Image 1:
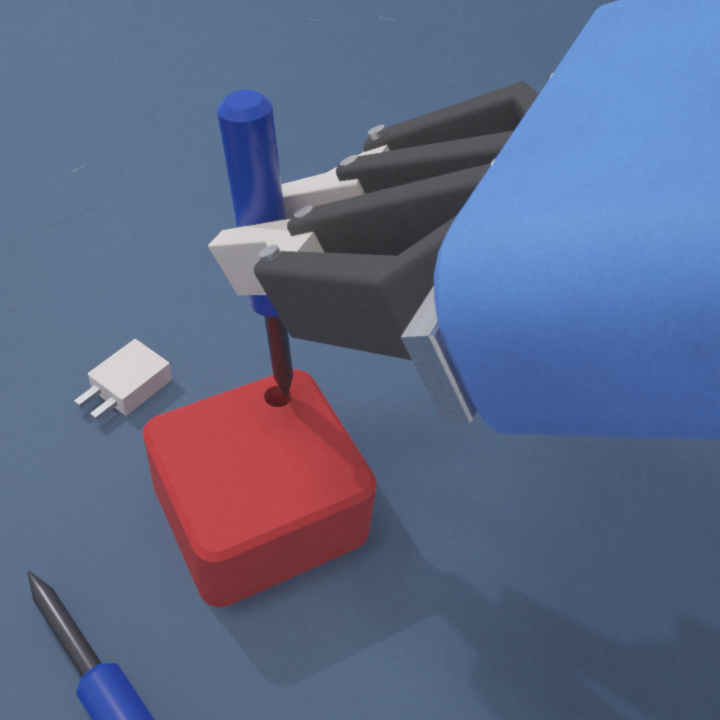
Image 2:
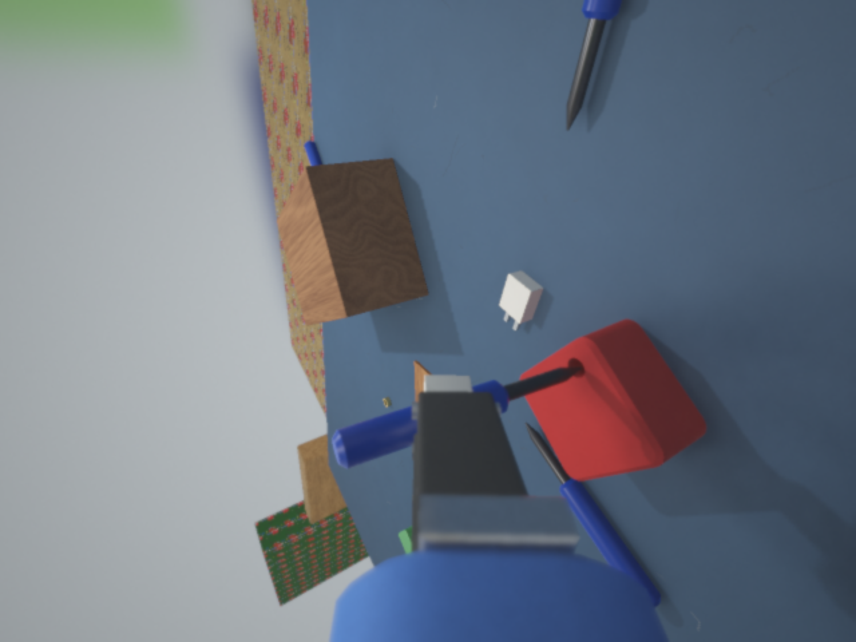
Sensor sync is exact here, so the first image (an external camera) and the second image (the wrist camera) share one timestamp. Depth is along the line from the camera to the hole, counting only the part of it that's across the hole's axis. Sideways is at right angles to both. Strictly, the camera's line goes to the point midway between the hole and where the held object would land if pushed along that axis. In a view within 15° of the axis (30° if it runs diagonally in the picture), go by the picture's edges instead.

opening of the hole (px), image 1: (278,396)
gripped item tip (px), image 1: (286,395)
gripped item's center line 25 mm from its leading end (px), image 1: (278,337)
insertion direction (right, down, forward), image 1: [-0.07, 0.66, 0.75]
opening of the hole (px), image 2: (576,368)
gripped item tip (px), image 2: (580,368)
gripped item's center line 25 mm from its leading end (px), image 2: (529,385)
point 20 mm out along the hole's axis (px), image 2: (539,384)
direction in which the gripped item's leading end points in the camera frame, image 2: [0.91, -0.21, 0.35]
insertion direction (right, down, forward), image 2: [0.86, -0.25, 0.45]
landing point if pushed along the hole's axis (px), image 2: (581,368)
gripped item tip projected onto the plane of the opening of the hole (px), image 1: (286,395)
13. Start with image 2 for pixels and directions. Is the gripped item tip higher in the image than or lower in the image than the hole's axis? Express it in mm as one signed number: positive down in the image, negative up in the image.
1
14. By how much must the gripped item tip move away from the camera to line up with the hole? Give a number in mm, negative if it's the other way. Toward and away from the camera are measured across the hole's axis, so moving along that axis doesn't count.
2
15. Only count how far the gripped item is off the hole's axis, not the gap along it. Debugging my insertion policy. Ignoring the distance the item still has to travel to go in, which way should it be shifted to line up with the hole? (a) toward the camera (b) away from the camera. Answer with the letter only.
b
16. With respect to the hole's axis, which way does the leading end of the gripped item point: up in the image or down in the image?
down
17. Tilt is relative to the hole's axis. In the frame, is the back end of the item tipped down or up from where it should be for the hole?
up
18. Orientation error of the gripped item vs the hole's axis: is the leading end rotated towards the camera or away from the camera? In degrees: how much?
4.6° towards
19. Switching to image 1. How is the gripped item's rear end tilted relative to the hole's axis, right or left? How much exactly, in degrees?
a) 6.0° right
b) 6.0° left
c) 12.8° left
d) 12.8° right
b
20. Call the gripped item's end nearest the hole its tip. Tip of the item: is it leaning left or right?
Right.
